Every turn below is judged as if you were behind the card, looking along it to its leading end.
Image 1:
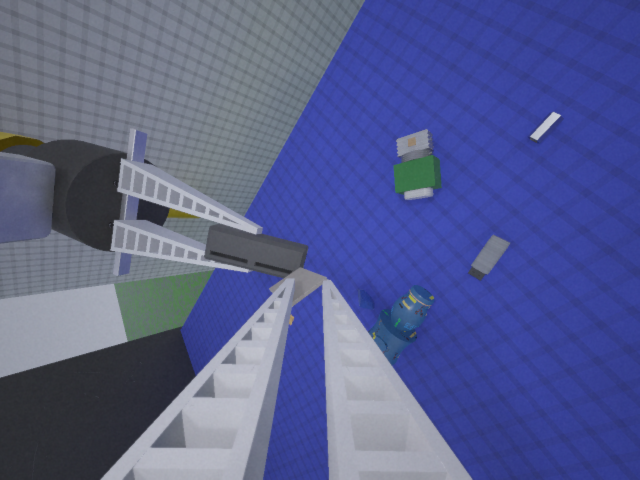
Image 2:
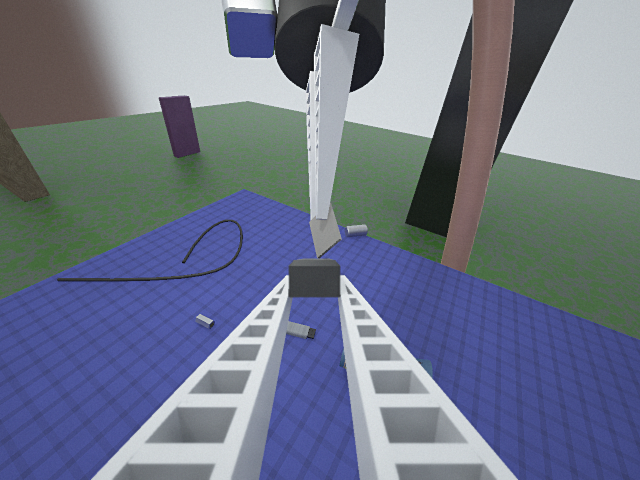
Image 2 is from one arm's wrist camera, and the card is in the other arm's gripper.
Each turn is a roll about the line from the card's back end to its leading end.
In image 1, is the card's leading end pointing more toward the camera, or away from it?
away
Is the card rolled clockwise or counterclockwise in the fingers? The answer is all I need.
counterclockwise
